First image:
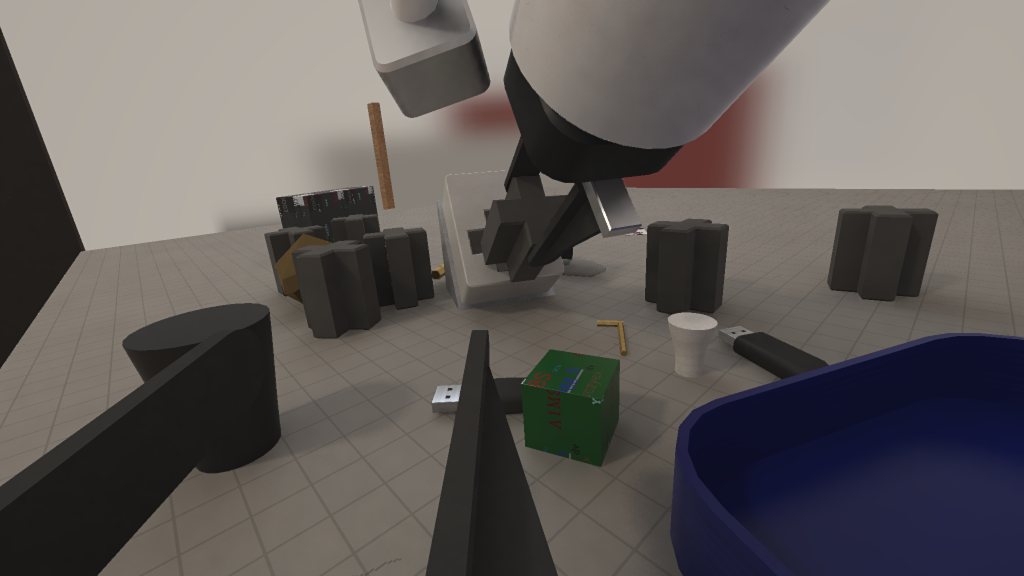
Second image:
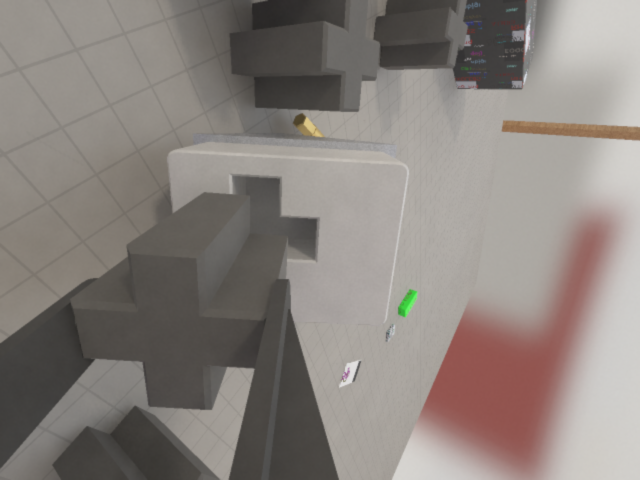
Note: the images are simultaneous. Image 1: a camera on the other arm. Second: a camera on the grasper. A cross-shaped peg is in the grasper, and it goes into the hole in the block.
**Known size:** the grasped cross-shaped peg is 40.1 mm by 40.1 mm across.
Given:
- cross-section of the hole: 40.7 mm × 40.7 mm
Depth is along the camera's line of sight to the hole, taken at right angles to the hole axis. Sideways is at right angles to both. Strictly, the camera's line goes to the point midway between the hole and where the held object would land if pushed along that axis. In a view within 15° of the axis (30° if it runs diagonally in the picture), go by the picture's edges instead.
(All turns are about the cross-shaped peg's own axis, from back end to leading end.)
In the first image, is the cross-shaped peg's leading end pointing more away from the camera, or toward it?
away
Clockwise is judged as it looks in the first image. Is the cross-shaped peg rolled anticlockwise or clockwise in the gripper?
clockwise
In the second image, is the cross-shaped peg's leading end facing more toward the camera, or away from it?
away
